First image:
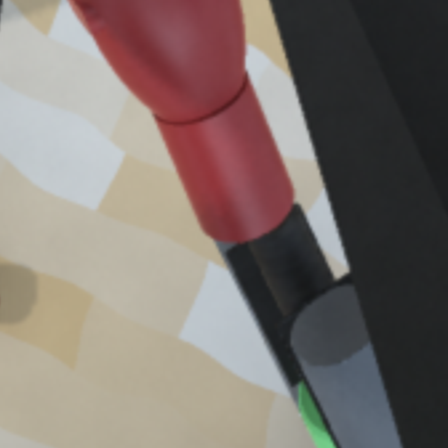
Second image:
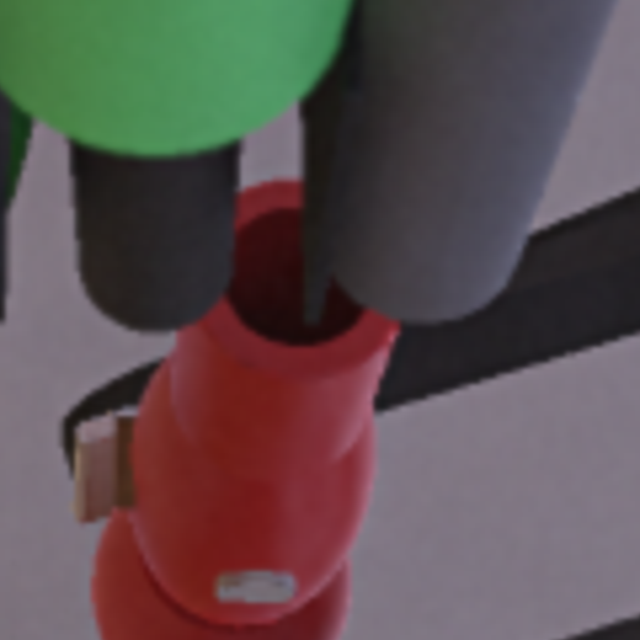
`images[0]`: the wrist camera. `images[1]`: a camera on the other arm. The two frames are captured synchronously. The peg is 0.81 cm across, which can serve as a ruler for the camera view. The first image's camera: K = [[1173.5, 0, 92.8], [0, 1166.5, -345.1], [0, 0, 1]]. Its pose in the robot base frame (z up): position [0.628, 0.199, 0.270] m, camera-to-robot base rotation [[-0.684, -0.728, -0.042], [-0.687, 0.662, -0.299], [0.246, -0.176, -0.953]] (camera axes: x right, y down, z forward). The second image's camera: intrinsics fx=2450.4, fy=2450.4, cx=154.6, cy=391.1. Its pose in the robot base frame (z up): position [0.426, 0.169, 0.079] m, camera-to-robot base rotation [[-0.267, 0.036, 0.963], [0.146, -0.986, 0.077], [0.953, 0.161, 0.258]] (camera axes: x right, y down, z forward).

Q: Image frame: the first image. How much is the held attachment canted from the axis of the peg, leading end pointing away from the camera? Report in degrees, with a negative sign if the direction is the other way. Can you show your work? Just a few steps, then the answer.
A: If it were straight, the held attachment would be seen about 50° from end-on
It's seen about 53° from end-on
Its back end leans 53 - 50 = 3° farther from the camera, so its leading end points closer to the camera
=> -3

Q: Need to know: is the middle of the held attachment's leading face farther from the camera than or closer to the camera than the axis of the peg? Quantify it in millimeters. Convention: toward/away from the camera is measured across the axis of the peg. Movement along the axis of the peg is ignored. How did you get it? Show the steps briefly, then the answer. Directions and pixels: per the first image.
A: The first image: leading end at (246, 205), peg at (267, 215)
The second image: leading end at (297, 276), peg at (155, 265)
Let g be the gap along the axis, d the offset away from the first image's camera, and s the offset to the right in the first image
s ≈ -1.9 mm
In the first image it looks 2.0 mm out along the axis: 0.76 g + 0.65 d = 2.0
In the second image it looks 8.1 mm across the axis (right is positive): -0.99 d + 0.16 s = 8.1
Solving: g = 9.9 mm, d = -8.5 mm
=> Closer, 8.5 mm

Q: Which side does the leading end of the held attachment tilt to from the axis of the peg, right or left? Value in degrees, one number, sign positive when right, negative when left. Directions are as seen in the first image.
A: -3
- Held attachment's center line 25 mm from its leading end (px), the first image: (176, 37)
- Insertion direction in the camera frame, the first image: [0.40, 0.88, 0.25]
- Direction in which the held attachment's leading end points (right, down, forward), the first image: [0.36, 0.91, 0.19]
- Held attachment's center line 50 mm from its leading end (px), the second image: (230, 546)
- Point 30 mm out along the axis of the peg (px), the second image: (155, 433)
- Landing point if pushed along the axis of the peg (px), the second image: (308, 208)
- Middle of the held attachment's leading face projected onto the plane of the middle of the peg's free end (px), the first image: (275, 266)
